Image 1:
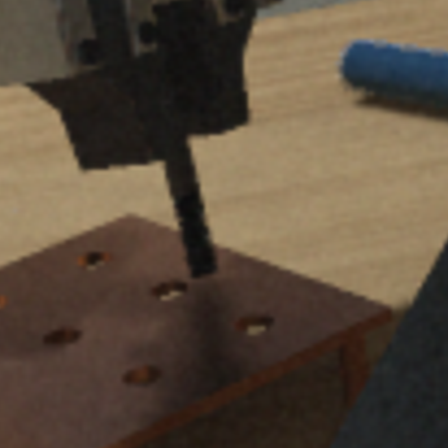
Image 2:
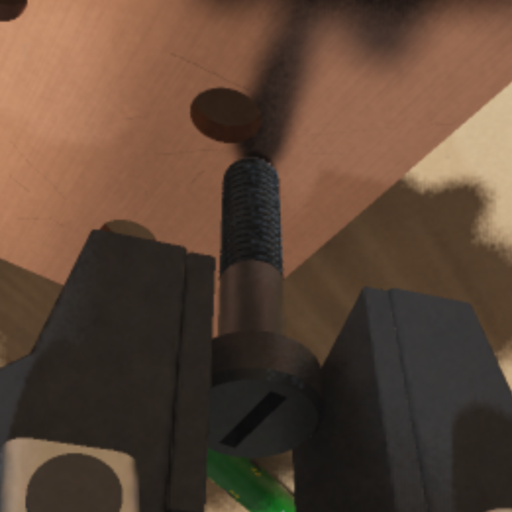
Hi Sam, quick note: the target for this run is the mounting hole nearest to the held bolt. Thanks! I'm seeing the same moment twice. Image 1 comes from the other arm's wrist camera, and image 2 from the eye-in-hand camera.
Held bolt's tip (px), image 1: [204, 273]
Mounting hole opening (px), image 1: [169, 289]
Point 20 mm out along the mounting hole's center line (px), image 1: [154, 190]
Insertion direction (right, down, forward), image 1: [0.15, 0.93, 0.35]
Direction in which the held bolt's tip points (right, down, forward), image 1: [0.23, 0.96, 0.17]
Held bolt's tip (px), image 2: [250, 179]
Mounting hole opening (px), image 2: [225, 116]
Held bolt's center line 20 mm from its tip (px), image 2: [251, 318]
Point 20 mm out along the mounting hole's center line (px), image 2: [189, 273]
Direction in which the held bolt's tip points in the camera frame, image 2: [0.00, -0.70, 0.72]
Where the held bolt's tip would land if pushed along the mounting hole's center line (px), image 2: [253, 164]
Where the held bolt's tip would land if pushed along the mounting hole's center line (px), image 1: [206, 283]

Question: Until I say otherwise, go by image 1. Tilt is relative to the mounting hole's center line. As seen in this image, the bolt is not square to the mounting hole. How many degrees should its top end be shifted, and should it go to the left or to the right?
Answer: 4.7 degrees, to the right

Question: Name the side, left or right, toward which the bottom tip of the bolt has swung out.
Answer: right

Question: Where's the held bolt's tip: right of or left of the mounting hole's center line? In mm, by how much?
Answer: 7 mm right

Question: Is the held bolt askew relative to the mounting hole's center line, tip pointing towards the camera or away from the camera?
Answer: Towards
